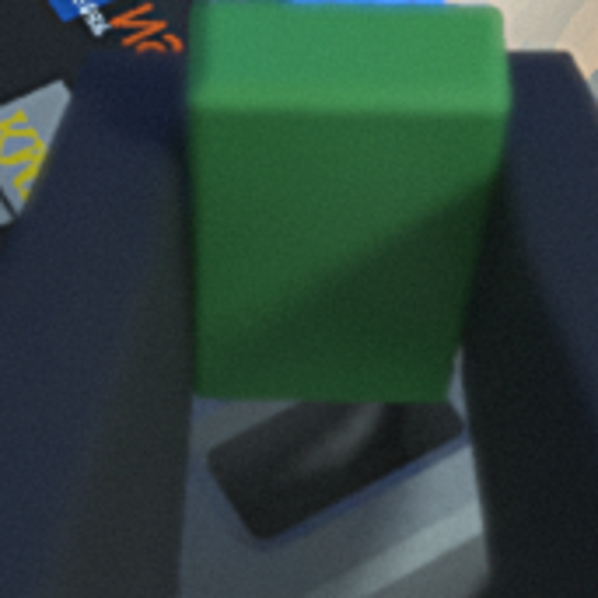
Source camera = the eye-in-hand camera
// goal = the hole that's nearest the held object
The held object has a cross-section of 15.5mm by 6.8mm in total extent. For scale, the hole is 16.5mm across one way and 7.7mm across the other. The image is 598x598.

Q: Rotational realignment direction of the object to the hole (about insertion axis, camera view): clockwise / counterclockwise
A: counterclockwise

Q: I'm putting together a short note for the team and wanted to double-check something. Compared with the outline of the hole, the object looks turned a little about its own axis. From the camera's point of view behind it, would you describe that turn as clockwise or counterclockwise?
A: Clockwise

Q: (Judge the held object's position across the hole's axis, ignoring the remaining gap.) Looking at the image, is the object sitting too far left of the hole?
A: Yes

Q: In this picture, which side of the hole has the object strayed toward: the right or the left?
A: It has strayed toward the left.
